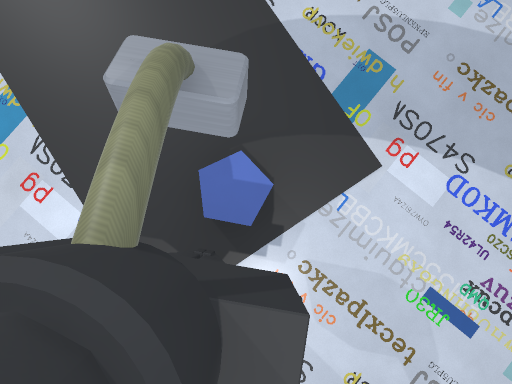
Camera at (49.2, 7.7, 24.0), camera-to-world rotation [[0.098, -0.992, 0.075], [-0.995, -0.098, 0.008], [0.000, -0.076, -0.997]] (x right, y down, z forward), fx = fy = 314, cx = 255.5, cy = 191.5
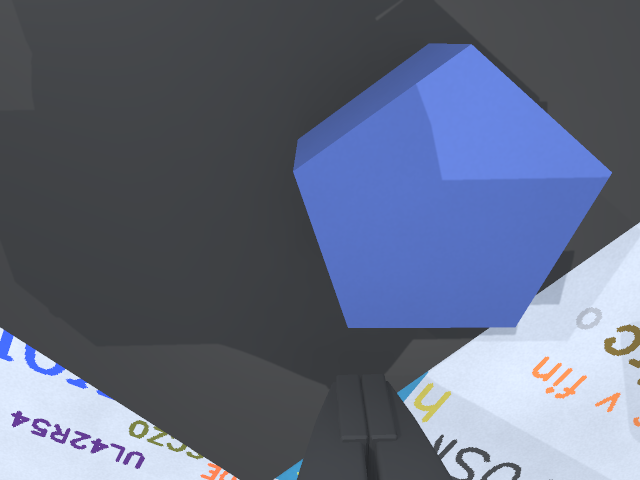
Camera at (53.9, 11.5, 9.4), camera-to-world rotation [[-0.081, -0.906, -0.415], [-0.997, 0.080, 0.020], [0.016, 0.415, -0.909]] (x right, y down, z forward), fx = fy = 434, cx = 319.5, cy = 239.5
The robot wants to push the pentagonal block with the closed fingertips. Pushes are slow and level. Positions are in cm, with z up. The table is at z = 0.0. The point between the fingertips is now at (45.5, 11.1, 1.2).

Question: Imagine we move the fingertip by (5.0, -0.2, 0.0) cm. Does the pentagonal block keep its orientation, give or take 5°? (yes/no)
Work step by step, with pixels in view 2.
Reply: The push goes from (359, 404) to (359, 218).
In view 2, it goes mostly up.
The center of mass is at (428, 196).
The push's line passes left of the center of mass.
Pushing up, left of the center of mass, turns it clockwise.
Answer: no
